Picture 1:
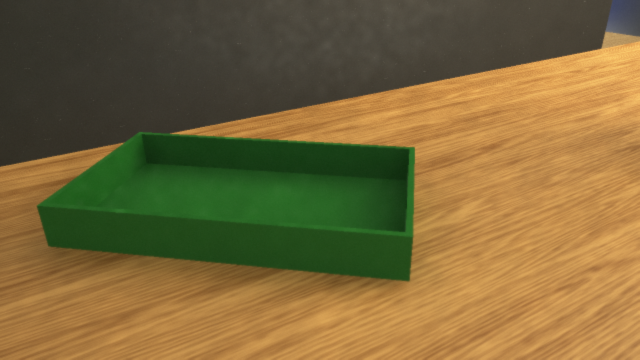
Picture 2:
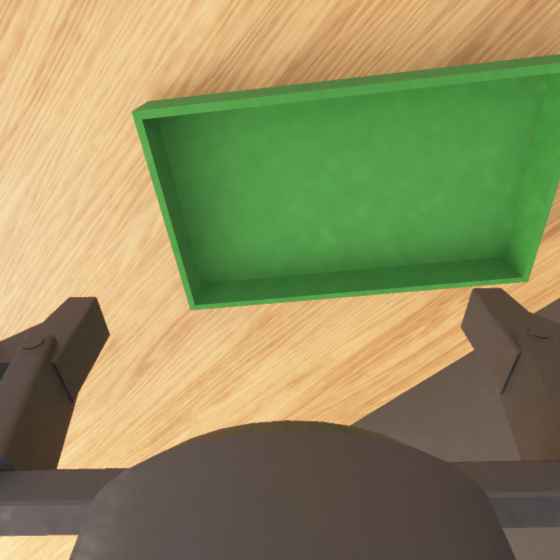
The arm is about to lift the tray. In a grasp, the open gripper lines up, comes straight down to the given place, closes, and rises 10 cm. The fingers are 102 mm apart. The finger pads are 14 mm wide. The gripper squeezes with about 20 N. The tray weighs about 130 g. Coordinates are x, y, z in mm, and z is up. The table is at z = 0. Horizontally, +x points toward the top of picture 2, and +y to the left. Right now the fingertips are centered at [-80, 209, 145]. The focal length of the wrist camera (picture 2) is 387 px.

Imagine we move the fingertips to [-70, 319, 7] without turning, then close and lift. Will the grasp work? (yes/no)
yes

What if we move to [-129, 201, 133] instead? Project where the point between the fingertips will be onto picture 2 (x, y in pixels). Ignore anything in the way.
[304, 394]

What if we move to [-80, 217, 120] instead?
[259, 266]

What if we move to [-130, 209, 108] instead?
[282, 349]

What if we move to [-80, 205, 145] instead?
[299, 312]
